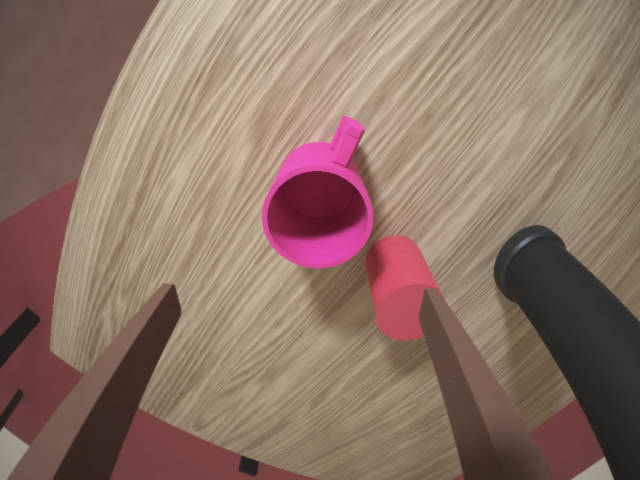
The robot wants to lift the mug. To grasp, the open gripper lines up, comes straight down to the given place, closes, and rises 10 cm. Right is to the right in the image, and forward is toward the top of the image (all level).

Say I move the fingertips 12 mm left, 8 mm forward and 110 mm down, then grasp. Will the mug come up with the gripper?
No

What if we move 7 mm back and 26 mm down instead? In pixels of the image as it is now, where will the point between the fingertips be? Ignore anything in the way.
[301, 281]

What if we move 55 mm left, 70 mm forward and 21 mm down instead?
[164, 125]

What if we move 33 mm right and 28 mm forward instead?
[384, 240]

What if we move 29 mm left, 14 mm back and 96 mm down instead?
[265, 233]
